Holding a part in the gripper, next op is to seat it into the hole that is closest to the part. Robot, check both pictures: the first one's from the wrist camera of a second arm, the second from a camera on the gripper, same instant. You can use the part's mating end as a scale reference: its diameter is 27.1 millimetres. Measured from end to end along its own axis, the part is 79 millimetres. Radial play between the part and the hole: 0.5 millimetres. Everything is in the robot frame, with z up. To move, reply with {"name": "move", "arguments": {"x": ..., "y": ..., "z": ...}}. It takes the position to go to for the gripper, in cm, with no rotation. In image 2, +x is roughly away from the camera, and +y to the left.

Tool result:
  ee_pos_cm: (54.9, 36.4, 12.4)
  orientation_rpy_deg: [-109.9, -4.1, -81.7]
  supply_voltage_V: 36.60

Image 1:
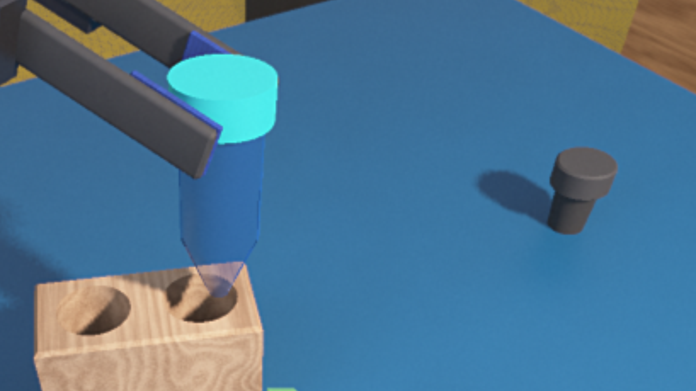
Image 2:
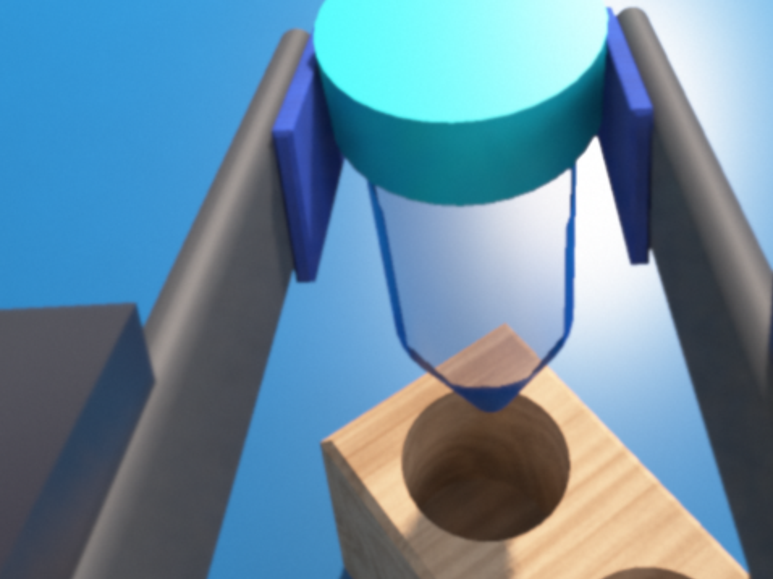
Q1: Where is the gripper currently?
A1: (54.9, 36.4, 12.4)
